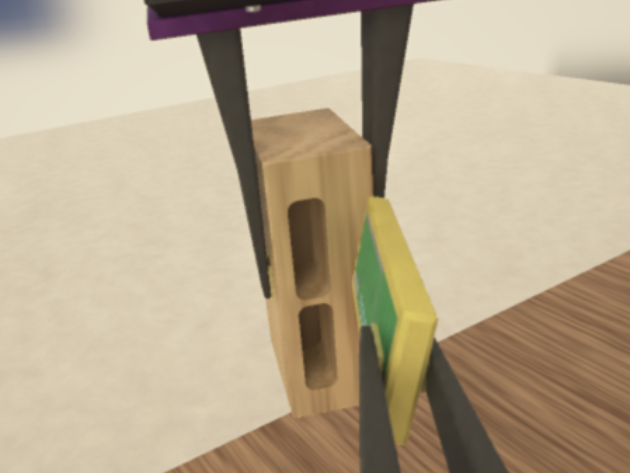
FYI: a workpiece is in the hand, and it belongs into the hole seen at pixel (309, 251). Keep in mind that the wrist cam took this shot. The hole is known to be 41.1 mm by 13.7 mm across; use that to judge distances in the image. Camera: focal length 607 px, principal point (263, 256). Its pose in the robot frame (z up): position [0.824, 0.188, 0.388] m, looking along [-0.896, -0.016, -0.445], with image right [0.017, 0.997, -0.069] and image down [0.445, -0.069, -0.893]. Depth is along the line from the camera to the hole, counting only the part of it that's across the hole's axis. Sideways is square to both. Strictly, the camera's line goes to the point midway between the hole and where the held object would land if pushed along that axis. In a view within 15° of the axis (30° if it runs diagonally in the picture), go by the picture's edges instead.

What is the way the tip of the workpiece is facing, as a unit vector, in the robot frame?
[-0.99, 0.08, -0.09]
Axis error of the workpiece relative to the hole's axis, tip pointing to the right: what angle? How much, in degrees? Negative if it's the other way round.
8
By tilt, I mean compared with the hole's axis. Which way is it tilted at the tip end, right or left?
right
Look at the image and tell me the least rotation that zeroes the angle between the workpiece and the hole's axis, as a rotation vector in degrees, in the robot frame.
[-1, 5, 12]
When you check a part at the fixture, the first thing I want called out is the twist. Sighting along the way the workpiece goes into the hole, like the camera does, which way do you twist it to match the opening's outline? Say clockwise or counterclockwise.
counterclockwise
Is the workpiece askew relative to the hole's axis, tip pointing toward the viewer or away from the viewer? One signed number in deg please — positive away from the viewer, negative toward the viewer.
10
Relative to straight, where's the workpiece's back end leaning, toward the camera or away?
It's leaning toward the camera.
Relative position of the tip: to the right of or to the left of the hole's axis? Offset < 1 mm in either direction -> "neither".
Right
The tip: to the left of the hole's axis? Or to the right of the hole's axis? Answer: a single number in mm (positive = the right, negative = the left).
20.3
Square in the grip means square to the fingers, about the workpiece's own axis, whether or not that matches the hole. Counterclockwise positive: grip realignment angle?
+7°
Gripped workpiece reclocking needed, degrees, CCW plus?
+7°
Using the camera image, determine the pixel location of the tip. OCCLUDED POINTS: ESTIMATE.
(369, 242)
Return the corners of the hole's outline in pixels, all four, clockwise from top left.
(286, 202), (324, 196), (331, 295), (296, 301)
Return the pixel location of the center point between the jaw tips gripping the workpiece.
(393, 340)
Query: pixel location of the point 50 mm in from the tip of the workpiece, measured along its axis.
(384, 301)
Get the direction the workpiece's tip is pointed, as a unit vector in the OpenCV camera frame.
[0.07, -0.37, 0.93]
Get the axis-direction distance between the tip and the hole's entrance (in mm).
1.9 mm
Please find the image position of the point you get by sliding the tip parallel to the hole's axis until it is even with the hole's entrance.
(368, 240)
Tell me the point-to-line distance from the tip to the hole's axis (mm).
22.1 mm
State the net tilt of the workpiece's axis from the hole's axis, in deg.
13°
